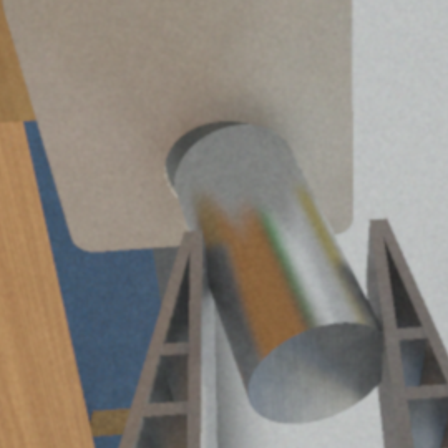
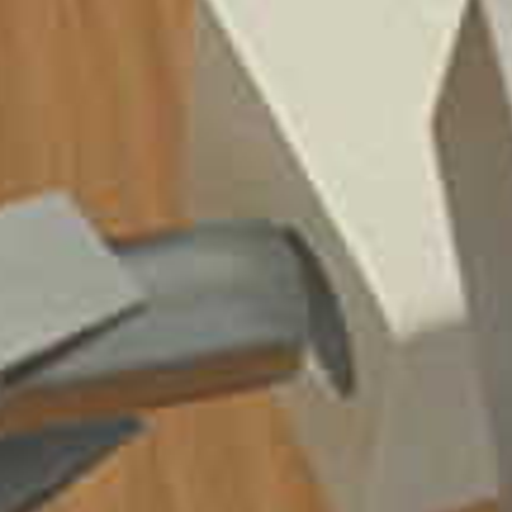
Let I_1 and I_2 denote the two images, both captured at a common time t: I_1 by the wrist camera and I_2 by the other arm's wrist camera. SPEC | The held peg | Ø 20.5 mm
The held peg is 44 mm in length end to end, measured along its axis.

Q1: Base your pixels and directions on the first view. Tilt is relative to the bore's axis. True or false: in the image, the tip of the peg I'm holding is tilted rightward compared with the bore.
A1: False

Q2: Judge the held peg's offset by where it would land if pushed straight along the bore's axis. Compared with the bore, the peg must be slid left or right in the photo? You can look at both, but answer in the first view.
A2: Left

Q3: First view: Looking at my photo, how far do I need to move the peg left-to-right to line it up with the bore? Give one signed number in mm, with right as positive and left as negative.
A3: -1.2 mm

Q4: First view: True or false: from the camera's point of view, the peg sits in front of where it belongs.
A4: True
